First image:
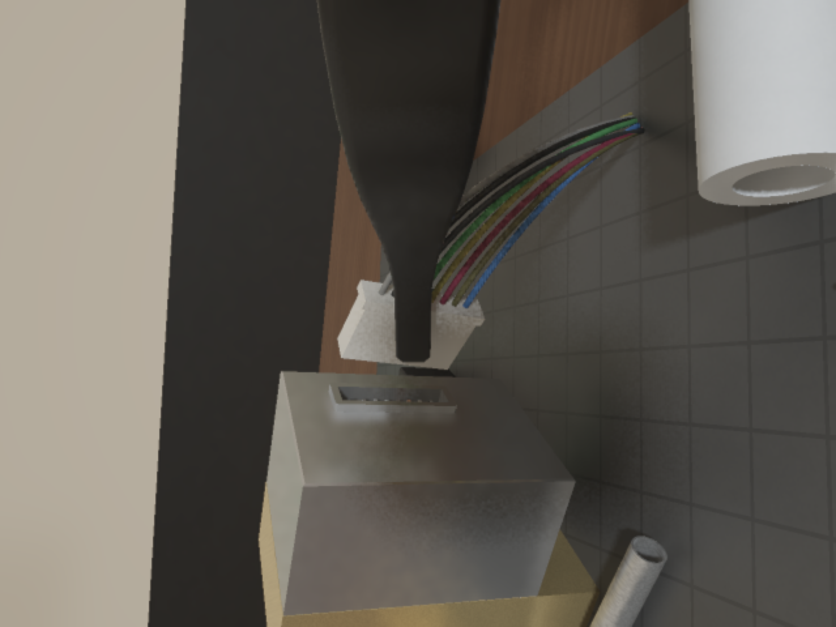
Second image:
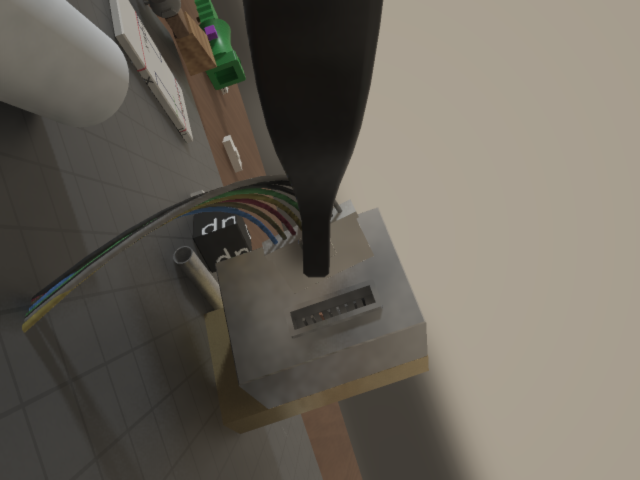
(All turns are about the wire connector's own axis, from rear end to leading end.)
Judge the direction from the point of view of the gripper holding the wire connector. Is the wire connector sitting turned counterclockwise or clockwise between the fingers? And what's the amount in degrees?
counterclockwise, 13°
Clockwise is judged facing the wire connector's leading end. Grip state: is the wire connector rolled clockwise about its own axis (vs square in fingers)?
yes
